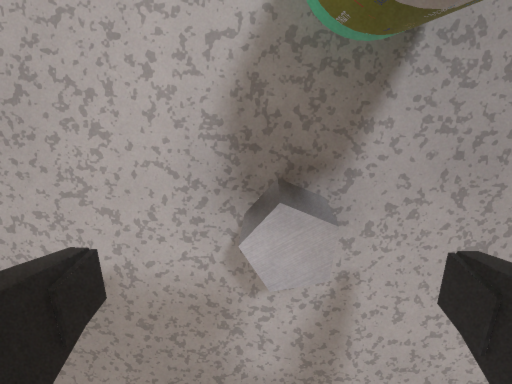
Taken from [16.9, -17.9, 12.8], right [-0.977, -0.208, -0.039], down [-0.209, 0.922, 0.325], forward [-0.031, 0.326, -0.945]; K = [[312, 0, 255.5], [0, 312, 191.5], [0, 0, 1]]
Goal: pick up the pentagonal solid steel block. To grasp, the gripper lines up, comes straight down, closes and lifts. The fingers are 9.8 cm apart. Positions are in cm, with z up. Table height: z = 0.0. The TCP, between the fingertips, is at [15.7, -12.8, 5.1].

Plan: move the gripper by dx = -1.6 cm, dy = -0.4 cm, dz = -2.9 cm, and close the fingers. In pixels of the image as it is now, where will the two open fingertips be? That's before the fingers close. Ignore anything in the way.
[182, 230] and [445, 232]

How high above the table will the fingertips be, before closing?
2.2 cm

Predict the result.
It's held firmly, and lifts cleanly.
